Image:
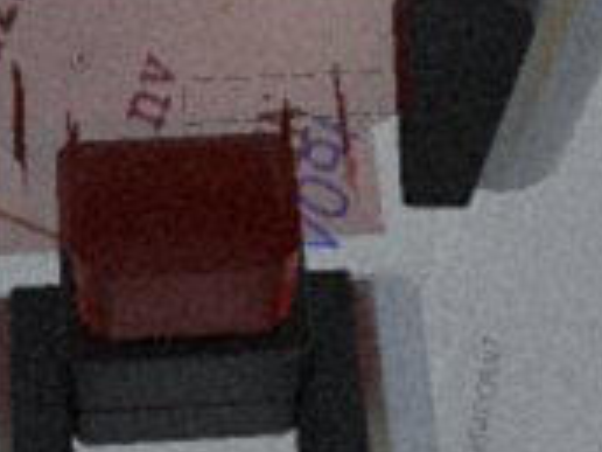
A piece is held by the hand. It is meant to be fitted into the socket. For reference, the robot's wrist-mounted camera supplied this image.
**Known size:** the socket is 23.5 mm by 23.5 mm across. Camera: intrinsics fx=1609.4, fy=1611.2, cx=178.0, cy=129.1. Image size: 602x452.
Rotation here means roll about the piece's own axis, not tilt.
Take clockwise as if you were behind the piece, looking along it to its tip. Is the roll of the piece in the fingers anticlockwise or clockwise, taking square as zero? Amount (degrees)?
anticlockwise, 5 degrees
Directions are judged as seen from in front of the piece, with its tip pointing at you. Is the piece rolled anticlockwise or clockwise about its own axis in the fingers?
clockwise
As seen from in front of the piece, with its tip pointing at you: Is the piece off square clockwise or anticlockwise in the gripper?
clockwise
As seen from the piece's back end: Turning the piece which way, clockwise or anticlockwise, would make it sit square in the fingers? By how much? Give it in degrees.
clockwise, 5 degrees
